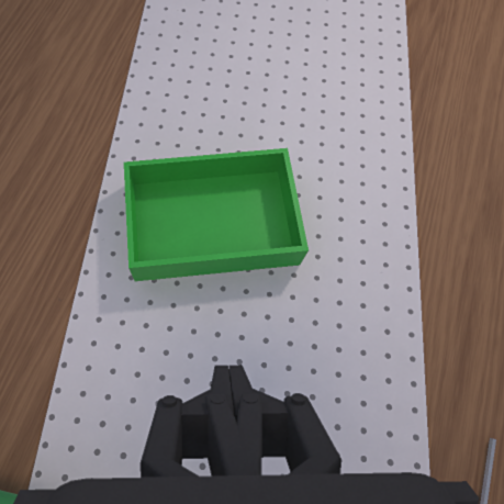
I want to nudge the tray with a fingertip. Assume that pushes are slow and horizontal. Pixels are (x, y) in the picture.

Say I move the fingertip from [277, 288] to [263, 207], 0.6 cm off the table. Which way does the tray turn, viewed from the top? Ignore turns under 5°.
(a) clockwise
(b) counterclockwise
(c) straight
b
